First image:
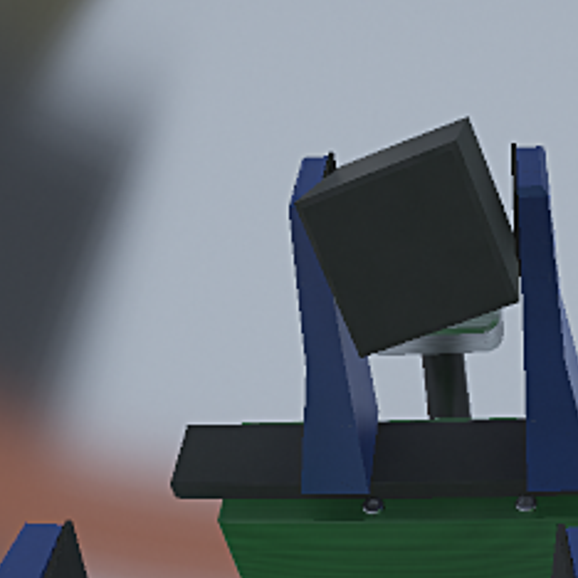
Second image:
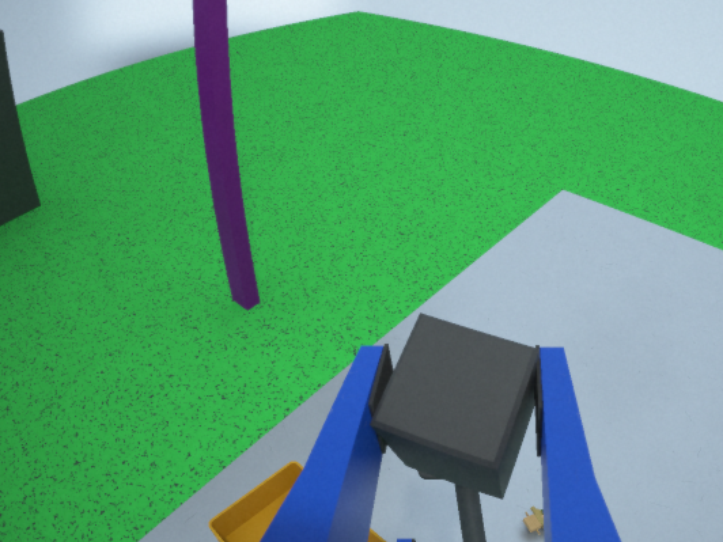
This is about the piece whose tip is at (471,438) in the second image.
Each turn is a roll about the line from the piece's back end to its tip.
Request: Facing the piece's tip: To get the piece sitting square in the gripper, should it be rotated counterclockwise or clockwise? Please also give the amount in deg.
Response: 18.4° clockwise
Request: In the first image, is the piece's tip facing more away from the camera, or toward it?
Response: toward
